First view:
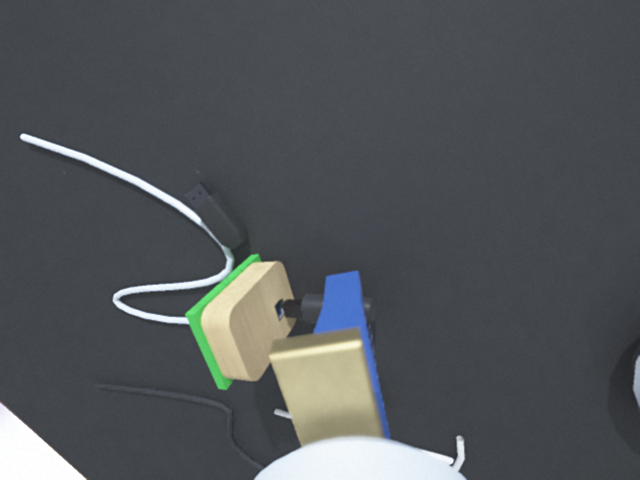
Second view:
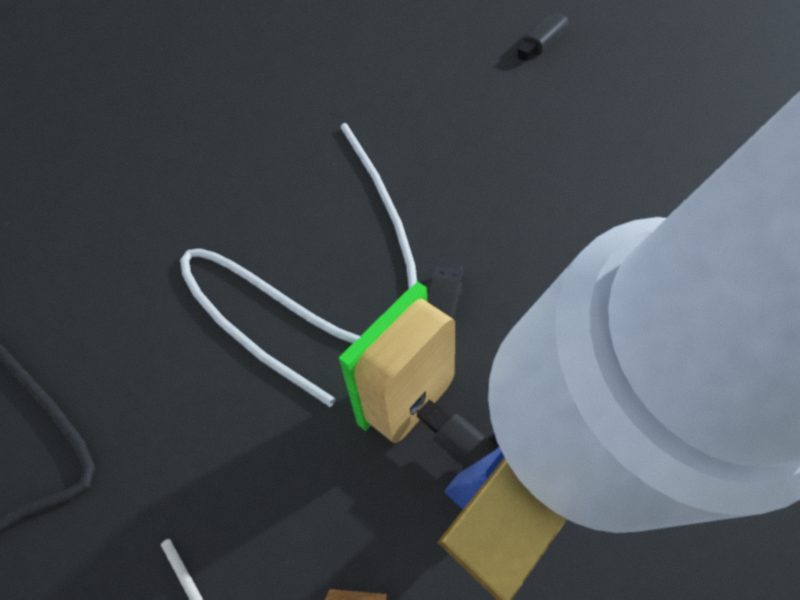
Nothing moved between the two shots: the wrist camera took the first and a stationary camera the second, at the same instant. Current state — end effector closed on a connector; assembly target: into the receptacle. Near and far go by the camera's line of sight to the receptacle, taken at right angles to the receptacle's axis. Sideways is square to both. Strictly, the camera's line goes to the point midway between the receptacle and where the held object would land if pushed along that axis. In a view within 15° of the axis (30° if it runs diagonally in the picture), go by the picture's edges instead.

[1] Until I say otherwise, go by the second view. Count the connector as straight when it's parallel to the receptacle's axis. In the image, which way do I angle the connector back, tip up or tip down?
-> Tip down

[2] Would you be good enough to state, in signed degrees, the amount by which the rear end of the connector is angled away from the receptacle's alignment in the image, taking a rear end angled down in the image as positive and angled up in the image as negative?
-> +3°

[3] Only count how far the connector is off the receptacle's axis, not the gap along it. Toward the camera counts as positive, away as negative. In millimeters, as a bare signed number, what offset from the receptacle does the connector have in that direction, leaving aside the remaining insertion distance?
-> -1

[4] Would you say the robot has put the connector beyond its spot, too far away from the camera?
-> Yes
